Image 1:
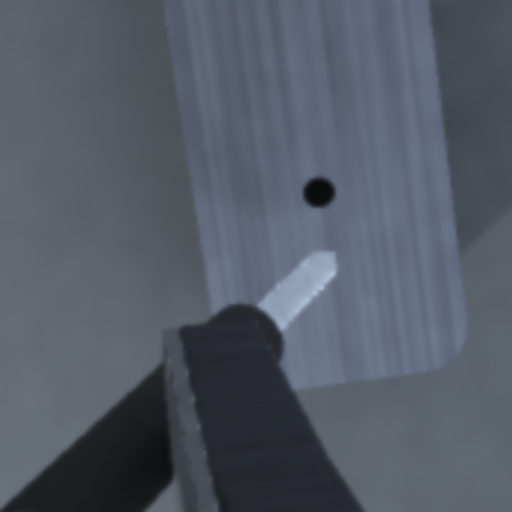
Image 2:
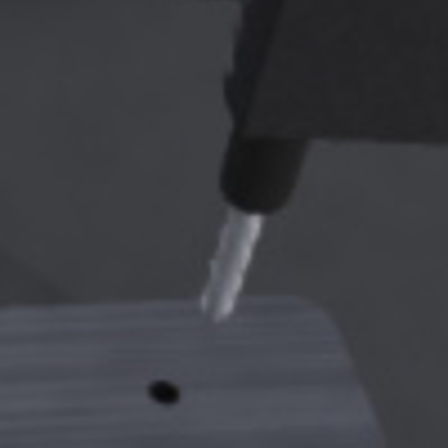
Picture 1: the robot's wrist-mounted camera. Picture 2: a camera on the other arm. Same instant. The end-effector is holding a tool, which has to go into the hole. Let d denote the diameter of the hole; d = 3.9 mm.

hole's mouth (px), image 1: (318, 192)
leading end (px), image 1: (333, 254)
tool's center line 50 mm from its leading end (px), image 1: (187, 399)
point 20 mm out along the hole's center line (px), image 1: (331, 253)
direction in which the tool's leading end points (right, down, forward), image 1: [0.35, -0.17, 0.92]
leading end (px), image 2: (210, 323)
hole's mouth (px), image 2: (164, 392)
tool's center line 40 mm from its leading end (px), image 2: (266, 149)
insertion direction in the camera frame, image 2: [-0.09, 0.76, 0.65]
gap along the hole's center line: 11.0 mm
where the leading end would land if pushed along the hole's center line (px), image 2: (192, 388)
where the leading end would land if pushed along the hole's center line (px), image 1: (326, 220)
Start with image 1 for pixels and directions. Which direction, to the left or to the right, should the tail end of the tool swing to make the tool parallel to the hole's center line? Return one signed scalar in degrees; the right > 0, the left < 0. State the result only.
+17
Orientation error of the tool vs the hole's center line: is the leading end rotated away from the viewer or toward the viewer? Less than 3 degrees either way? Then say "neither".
away
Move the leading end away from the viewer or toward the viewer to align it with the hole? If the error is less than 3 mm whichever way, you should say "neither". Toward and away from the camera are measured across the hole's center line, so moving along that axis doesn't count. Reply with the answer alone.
toward
